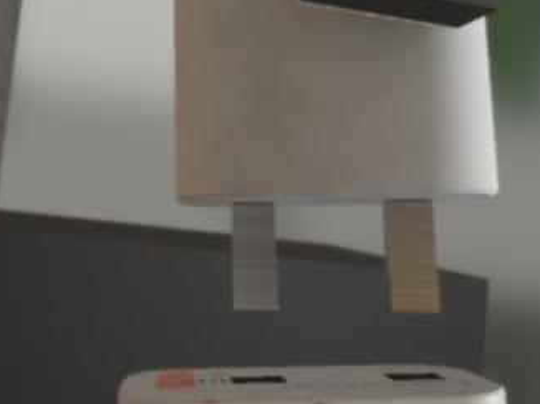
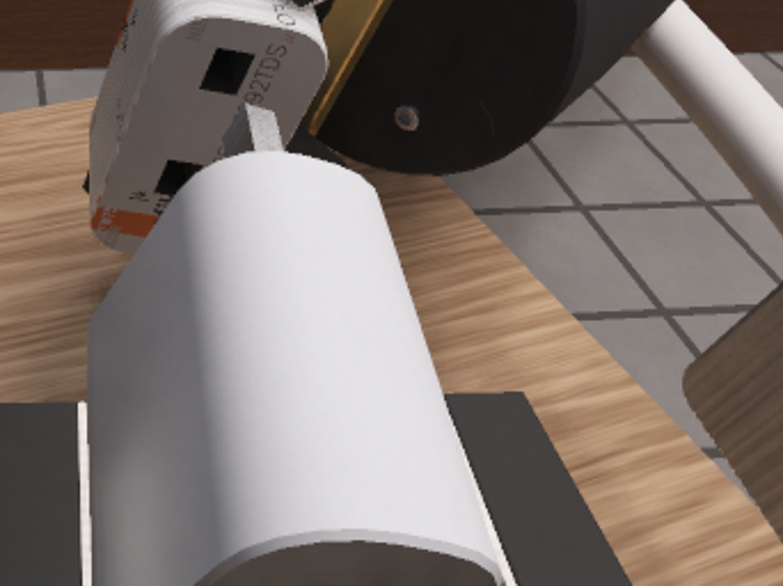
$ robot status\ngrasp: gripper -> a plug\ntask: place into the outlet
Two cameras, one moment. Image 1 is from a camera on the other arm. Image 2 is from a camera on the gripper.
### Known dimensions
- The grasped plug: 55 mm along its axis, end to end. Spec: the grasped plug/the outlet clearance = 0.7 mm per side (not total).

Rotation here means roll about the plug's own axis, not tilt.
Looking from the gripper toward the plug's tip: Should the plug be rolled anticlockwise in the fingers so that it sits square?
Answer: Yes
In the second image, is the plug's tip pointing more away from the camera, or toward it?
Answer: Away
